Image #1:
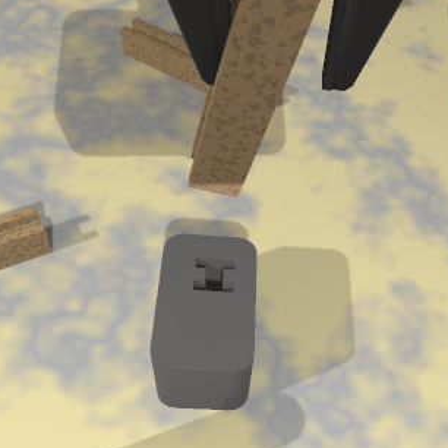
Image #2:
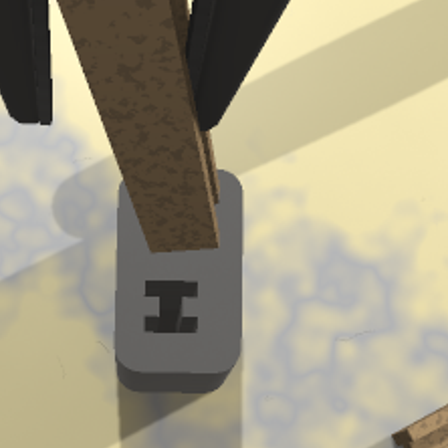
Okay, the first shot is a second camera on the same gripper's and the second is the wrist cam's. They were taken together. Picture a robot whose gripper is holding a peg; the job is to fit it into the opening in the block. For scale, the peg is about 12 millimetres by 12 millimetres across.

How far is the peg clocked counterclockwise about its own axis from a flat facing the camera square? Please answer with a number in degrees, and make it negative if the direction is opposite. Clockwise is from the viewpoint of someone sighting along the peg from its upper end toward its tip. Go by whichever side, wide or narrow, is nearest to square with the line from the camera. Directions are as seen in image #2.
-15

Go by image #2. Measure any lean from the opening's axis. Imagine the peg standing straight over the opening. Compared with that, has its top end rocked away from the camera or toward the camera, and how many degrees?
Away from the camera, 6 degrees.

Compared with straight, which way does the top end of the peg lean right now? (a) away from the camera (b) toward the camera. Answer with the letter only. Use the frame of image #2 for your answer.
a

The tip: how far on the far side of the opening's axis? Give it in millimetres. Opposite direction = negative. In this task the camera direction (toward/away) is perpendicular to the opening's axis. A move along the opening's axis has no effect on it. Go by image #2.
2.8

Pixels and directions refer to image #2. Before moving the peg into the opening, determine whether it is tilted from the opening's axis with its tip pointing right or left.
Right

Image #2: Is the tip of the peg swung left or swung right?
It's swung right.
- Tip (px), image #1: [214, 172]
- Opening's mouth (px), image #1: [214, 274]
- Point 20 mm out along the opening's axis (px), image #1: [215, 231]
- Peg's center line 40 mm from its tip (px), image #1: [260, 36]
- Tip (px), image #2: [185, 220]
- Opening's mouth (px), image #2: [171, 306]
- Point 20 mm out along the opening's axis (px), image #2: [176, 279]
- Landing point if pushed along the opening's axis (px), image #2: [171, 294]
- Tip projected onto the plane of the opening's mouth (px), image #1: [213, 282]

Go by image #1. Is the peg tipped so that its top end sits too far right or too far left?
right
